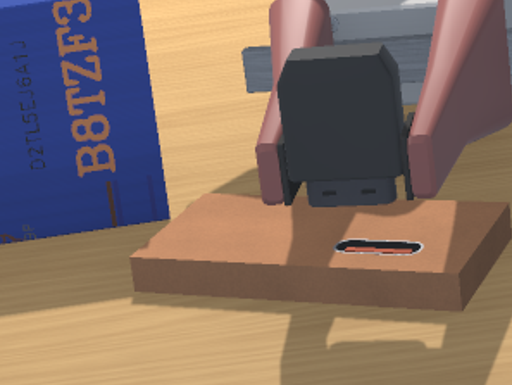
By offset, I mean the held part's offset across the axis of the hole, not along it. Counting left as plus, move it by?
-4.9 mm
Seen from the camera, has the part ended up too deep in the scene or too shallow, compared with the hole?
Too shallow
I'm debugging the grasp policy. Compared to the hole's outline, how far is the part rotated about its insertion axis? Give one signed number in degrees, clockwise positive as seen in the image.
-11°
